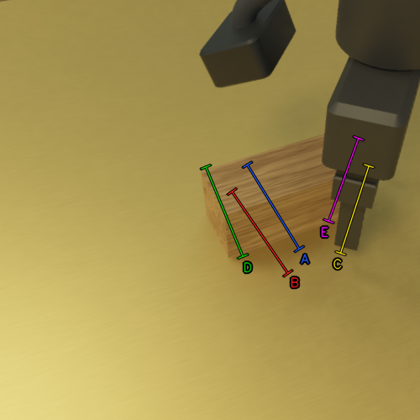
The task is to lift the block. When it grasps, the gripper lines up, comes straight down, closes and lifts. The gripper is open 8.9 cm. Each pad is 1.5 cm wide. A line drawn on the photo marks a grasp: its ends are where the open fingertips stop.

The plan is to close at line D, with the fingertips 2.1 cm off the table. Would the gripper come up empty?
No.
